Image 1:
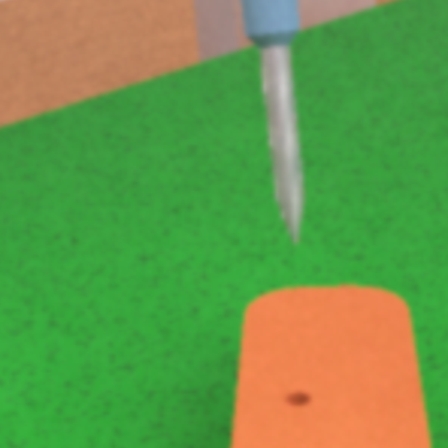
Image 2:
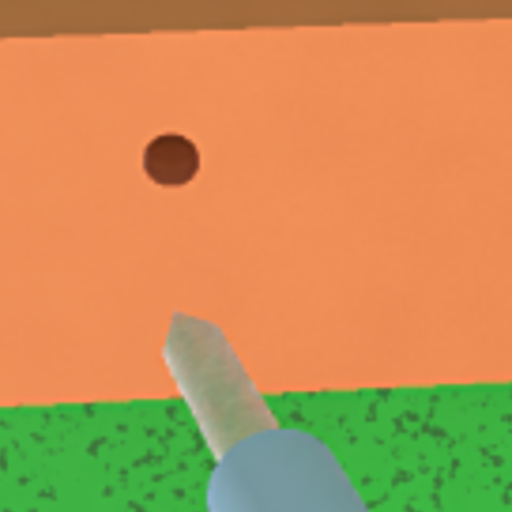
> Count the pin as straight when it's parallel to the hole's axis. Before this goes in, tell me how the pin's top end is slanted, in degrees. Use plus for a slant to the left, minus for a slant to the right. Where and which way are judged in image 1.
+4°
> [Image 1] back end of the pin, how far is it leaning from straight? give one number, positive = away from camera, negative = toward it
+11°
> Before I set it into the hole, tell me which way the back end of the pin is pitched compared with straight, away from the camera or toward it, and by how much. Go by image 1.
Away from the camera by 11°
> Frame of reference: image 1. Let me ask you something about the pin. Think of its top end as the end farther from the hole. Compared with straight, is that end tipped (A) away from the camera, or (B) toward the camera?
A
